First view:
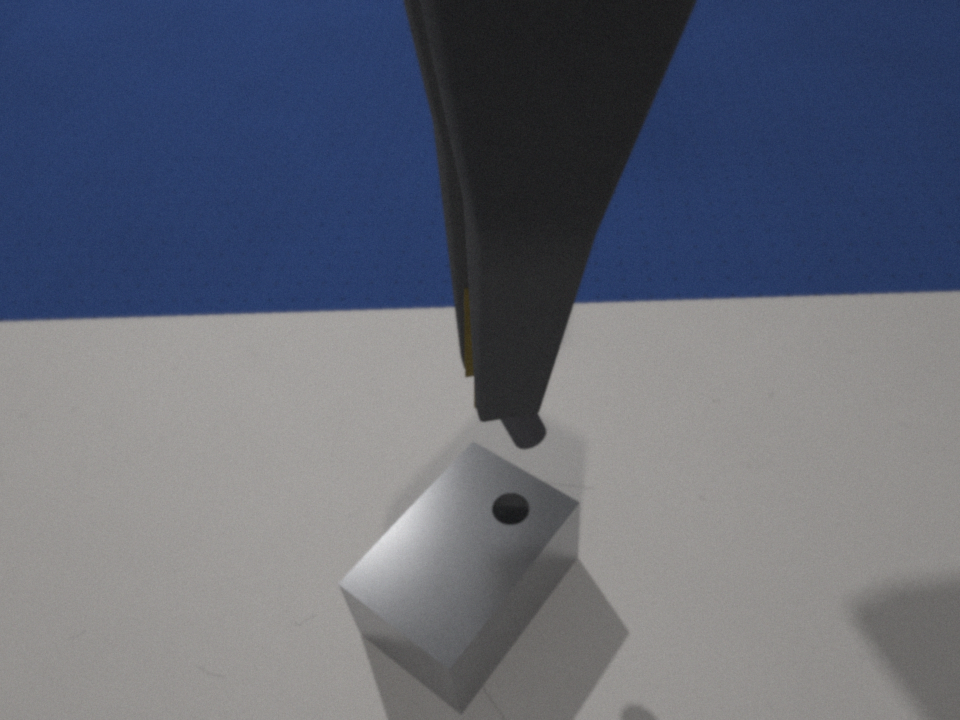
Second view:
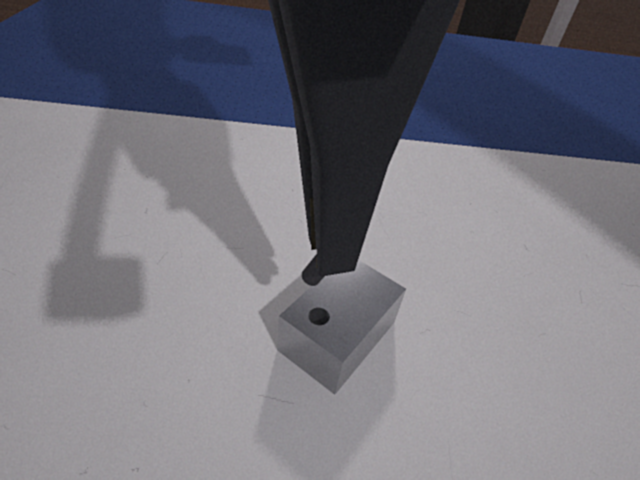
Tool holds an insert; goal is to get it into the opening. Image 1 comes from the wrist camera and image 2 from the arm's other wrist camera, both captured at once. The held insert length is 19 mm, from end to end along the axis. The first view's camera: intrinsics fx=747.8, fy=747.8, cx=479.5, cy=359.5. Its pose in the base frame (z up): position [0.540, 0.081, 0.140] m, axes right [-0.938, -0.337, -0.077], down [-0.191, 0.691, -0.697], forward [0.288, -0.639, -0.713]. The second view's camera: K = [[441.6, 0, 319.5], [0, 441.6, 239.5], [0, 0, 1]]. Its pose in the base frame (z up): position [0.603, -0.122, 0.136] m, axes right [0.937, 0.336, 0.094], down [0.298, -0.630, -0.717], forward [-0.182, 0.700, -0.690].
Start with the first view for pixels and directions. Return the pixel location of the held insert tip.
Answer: [530, 435]
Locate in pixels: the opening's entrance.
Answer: [510, 508]
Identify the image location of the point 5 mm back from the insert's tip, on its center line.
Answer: [521, 420]
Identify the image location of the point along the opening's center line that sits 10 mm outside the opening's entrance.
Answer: [508, 484]
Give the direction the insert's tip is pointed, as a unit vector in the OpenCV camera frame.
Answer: [0.42, 0.72, 0.55]
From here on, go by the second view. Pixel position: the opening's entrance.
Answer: [318, 316]
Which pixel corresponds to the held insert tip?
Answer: [310, 276]
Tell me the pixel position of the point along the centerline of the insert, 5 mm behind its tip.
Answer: [316, 270]
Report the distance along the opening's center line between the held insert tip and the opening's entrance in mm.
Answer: 26.0 mm
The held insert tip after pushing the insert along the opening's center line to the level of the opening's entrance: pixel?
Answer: [305, 318]
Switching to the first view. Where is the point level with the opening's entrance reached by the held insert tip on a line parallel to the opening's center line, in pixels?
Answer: [533, 502]
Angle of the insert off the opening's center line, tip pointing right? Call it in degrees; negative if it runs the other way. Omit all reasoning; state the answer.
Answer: 20
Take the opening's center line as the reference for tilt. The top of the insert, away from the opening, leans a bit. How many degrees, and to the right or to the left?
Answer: 20° to the left
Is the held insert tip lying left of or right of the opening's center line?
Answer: Right
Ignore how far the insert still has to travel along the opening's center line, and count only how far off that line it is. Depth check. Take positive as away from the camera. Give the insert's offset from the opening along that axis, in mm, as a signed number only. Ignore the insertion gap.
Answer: +1.3
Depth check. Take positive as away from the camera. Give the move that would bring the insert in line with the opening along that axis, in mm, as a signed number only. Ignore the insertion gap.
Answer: -1.3
